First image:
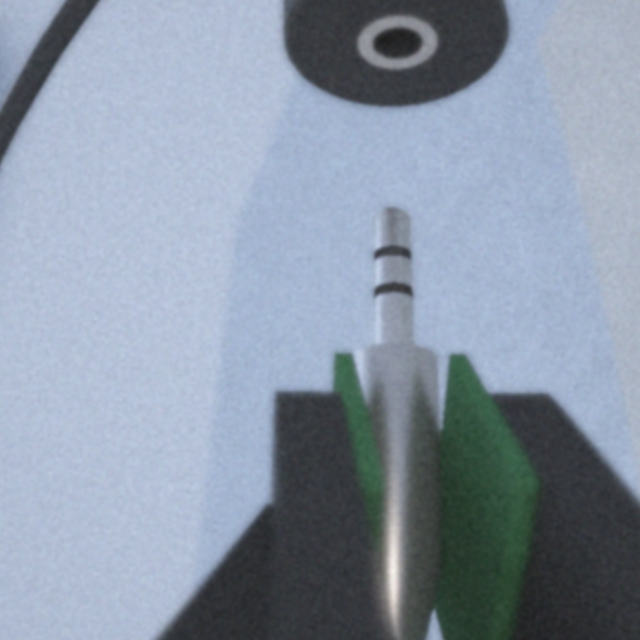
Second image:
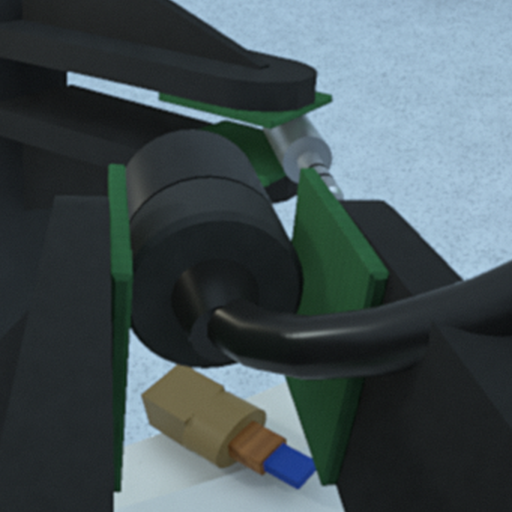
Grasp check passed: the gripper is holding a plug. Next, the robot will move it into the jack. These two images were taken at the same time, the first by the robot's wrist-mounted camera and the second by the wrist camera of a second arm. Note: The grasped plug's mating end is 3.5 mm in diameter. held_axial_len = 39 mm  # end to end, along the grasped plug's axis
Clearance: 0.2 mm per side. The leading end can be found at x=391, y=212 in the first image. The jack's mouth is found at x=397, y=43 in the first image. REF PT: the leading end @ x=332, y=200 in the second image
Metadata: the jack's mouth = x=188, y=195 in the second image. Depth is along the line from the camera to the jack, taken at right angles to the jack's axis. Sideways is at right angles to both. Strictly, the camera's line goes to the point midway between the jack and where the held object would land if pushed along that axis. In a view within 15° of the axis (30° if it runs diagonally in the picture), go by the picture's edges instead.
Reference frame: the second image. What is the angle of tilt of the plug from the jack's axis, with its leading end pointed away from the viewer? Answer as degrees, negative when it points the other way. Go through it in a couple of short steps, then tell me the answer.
Leading end at x=332, y=200
30 mm back along its center line: x=285, y=124
If it were straight, that would be at x=281, y=129
The difference has a component of 2.1 px toward the viewer
At about 5.57 px/mm, that's 2.1 / 5.57 = 0.4 mm
Its rear end leans asin(0.4 / 30) = 1° that way, so its leading end points away from the viewer
Answer: 1
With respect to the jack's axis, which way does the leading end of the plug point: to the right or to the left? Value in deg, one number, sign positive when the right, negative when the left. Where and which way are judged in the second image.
-2
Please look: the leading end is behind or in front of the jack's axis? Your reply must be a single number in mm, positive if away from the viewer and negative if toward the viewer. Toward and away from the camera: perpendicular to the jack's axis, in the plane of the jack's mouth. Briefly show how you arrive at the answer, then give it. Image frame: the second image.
The second image: leading end at x=332, y=200, jack at x=188, y=195
The first image: leading end at x=391, y=212, jack at x=397, y=43
Let g be the gap along the axis, d the offset away from the second image's camera, and s the offset to the right in the second image
s ≈ 15.8 mm
In the second image it looks -5.7 mm out along the axis: 0.4 g - 0.89 d + 0.2 s = -5.7
In the first image it looks 15.2 mm out along the axis: 0.76 g + 0.43 d + 0.49 s = 15.2
Solving: g = 3.3 mm, d = 11.5 mm
Answer: 11.5
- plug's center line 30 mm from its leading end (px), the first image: x=394, y=548
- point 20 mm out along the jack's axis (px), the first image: x=417, y=286
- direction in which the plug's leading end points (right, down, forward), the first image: [0.04, -0.92, 0.38]
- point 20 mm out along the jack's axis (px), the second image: x=173, y=142
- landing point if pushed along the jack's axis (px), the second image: x=339, y=211
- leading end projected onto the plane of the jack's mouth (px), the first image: x=389, y=182
